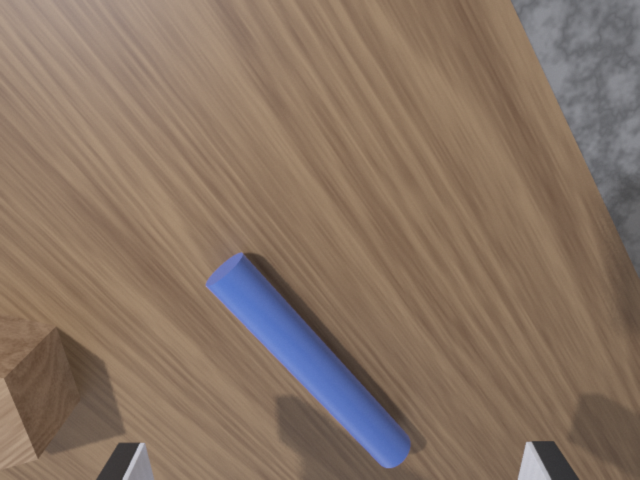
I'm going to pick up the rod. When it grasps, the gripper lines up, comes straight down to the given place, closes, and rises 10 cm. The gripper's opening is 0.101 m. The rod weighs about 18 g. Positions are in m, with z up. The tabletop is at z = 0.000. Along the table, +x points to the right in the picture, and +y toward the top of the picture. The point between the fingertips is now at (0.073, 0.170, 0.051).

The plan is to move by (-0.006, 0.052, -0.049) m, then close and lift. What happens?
A finger catches its edge, and pushes it aside.
